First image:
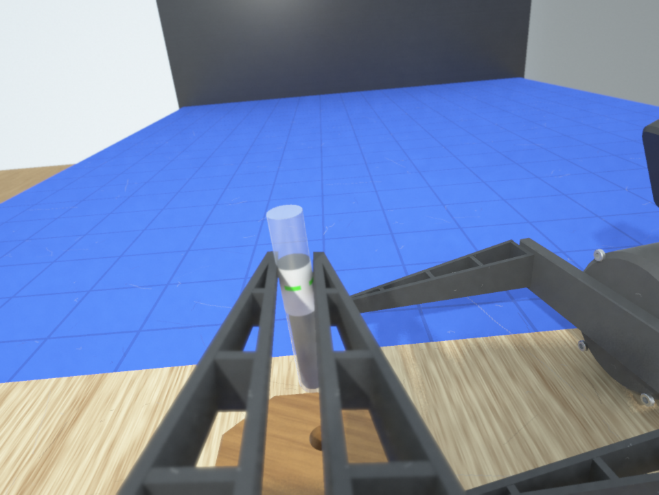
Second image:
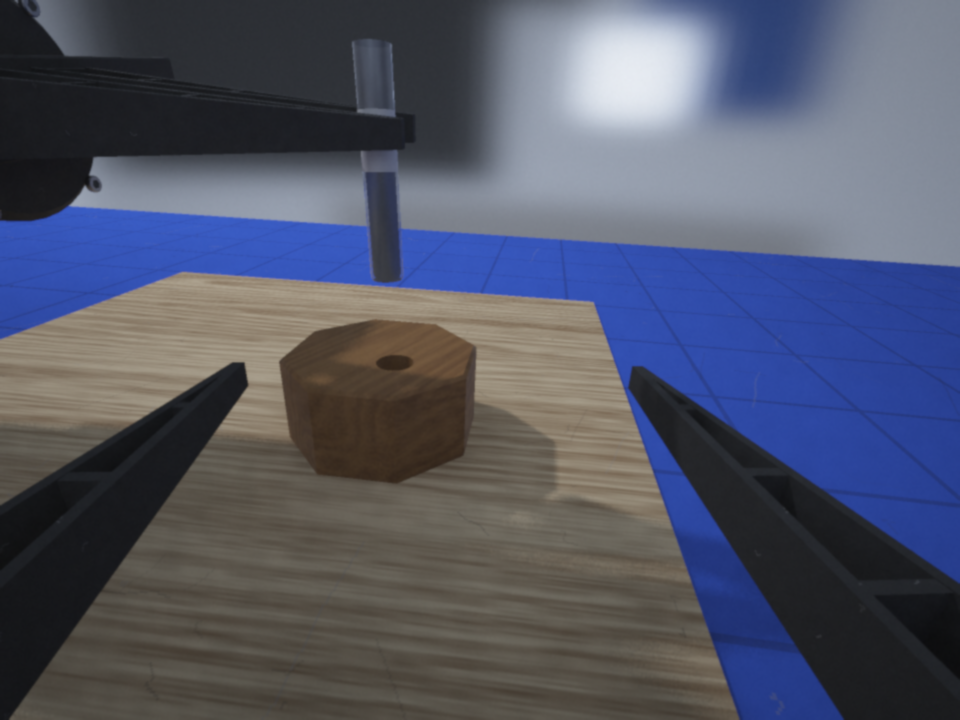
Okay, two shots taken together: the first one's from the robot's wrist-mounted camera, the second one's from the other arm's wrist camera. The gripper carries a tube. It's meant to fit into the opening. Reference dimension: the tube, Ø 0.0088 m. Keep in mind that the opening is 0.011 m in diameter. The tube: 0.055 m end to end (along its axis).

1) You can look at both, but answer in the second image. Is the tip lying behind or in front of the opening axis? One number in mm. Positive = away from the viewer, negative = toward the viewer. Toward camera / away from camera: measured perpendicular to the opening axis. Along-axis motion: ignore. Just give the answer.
1.9

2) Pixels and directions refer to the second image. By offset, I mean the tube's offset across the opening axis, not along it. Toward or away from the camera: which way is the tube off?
Away from the camera

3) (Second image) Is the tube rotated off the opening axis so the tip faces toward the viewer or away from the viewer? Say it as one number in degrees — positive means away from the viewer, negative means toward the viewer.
-3

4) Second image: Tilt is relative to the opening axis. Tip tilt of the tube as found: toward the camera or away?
As found, the tip is tilted 3° toward the camera.

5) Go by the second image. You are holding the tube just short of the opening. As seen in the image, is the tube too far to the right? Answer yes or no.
No

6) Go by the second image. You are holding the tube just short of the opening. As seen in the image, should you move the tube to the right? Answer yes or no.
Yes

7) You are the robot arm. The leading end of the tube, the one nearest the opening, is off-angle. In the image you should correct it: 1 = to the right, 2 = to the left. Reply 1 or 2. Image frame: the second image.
2
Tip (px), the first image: (314, 382)
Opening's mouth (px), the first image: (326, 437)
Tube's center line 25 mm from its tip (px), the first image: (302, 314)
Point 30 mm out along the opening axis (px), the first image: (317, 363)
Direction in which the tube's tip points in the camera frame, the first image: [0.12, 0.88, 0.46]
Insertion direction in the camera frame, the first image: [0.08, 0.90, 0.42]
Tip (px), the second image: (387, 279)
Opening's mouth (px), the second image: (394, 362)
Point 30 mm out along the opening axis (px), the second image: (391, 260)
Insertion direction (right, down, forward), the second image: [-0.04, 0.91, 0.42]
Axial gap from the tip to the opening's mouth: 24.4 mm
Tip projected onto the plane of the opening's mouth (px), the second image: (390, 359)
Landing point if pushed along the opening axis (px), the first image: (321, 442)

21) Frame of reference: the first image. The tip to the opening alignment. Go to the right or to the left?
Right

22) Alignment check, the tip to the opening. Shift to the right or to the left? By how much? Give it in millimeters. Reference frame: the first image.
Right, 1.6 mm

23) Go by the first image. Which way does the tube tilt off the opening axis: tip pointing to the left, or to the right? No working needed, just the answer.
Right

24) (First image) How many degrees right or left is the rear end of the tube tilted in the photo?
2° left.
